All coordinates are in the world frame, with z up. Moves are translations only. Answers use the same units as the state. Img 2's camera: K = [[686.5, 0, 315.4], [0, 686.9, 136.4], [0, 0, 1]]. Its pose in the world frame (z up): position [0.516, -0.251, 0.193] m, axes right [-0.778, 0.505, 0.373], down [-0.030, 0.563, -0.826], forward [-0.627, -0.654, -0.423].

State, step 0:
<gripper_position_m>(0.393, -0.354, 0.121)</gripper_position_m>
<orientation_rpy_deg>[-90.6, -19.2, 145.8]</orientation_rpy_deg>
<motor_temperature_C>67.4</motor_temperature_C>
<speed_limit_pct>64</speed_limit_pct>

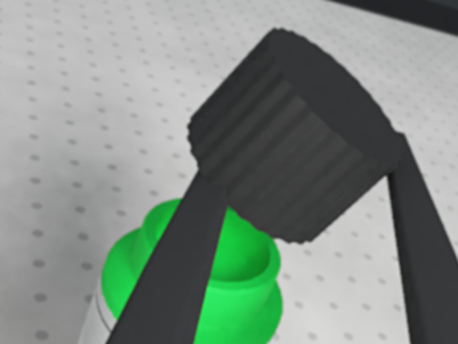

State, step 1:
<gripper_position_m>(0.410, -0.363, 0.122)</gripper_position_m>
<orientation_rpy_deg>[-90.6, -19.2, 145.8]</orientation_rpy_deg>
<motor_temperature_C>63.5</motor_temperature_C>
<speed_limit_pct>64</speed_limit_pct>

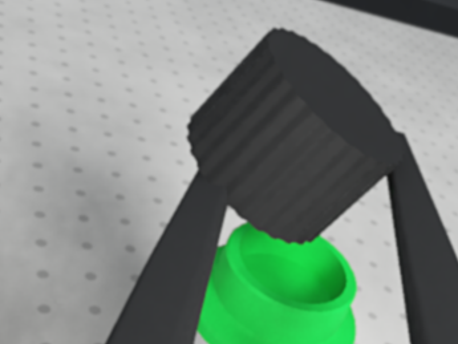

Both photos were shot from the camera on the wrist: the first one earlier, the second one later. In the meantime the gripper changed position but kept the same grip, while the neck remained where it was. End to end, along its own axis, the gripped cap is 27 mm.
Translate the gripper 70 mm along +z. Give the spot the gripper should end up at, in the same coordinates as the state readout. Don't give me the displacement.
(0.410, -0.363, 0.192)
